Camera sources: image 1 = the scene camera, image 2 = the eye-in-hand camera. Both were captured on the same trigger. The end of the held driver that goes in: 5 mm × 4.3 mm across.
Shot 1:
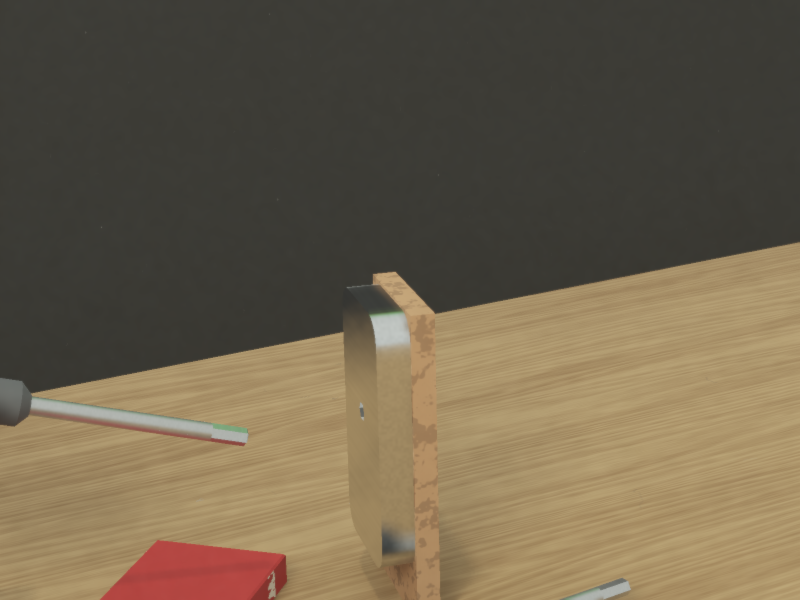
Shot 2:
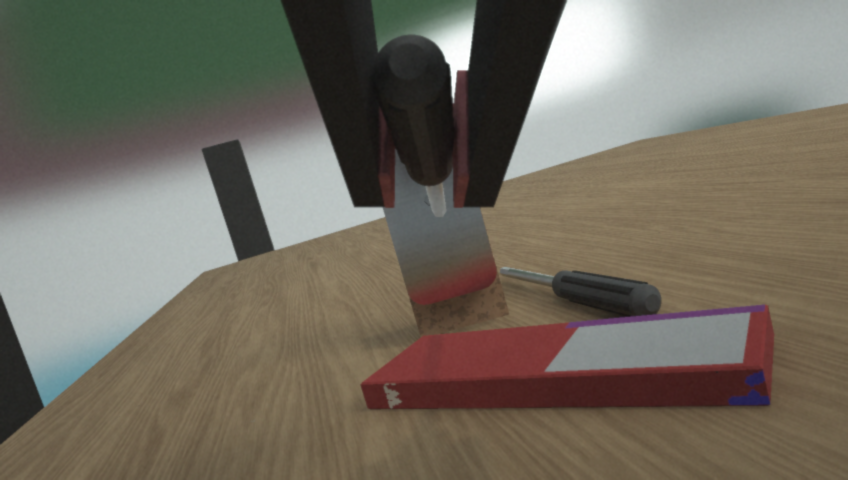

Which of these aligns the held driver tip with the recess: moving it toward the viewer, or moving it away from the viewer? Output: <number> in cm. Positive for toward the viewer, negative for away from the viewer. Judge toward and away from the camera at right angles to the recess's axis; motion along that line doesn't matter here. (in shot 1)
-0.11
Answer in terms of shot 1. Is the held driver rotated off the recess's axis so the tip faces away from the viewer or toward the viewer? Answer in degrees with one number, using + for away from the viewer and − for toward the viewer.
+7
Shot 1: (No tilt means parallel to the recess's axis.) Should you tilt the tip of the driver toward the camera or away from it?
toward
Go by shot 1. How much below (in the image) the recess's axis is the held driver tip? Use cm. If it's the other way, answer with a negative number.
+0.33
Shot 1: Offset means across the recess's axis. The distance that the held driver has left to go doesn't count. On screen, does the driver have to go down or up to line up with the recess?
Up
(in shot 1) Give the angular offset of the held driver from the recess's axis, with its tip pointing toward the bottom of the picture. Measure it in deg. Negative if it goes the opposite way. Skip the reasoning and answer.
+15
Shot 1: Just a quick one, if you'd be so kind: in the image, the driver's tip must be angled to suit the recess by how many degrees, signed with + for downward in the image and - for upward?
-15°
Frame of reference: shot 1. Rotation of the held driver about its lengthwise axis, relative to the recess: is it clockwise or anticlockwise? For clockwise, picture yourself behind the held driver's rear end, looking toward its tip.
Clockwise
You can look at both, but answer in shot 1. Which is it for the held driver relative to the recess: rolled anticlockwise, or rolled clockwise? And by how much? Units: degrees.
Clockwise, 16 degrees
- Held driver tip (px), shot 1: x=246, y=437
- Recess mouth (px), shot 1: x=361, y=411
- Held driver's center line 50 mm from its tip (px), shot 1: x=61, y=410
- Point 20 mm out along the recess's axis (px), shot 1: x=290, y=419
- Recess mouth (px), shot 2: x=430, y=199
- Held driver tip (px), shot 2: x=439, y=211
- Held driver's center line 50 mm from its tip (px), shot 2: x=431, y=174
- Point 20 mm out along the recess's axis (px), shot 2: x=430, y=203
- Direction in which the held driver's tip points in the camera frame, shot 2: [0.07, 0.15, 0.99]
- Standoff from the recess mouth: 3.27 cm
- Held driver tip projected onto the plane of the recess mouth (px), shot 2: x=437, y=204
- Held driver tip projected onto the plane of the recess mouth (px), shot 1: x=364, y=422
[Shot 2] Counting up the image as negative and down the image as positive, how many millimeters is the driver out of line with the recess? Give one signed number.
+1.9 mm
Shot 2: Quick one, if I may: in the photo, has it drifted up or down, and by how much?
Down, 1.9 mm
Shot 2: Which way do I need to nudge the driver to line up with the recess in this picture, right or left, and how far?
Left, 2.8 mm
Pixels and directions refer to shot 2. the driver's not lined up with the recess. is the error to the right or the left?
to the right
